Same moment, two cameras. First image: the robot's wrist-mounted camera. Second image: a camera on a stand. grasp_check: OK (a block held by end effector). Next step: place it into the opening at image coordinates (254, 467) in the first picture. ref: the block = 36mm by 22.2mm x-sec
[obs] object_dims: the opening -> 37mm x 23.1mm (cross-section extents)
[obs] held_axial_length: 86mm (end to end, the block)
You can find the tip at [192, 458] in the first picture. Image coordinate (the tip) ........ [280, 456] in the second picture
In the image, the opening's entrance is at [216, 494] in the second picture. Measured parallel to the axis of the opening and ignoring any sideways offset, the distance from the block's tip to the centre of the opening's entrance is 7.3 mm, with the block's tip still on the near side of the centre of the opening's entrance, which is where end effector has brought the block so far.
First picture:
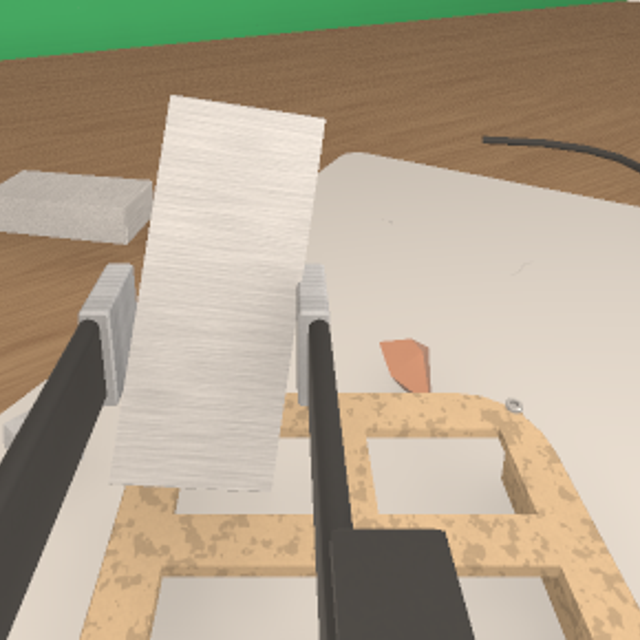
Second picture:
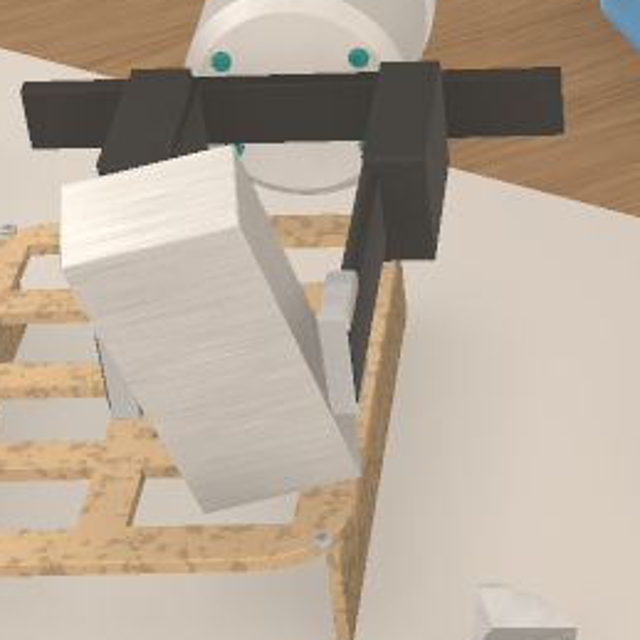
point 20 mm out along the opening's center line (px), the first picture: [253, 404]
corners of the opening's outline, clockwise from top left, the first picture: [189, 428], [324, 428], [331, 513], [172, 513]
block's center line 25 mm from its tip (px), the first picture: [208, 354]
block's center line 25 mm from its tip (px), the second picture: [245, 390]
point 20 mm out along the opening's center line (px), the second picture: [204, 420]
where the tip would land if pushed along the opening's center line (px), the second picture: [284, 483]
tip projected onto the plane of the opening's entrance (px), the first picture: [194, 481]
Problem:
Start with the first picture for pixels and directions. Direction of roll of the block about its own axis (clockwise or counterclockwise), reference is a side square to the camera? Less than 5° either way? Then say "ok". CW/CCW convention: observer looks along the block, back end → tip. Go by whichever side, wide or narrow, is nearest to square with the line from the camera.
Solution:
ok
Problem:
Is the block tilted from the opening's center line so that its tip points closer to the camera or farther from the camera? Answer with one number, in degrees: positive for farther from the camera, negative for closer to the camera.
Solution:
-18
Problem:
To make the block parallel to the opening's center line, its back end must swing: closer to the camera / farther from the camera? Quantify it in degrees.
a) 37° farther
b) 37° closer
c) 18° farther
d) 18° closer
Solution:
d
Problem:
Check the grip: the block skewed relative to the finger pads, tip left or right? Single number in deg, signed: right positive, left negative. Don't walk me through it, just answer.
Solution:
-8
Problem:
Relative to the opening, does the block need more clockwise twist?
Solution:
Yes.
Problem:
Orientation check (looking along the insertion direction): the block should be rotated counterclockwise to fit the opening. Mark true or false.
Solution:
False
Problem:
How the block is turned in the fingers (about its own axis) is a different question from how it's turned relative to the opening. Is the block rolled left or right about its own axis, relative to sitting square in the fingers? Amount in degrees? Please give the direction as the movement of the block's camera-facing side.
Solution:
9° right
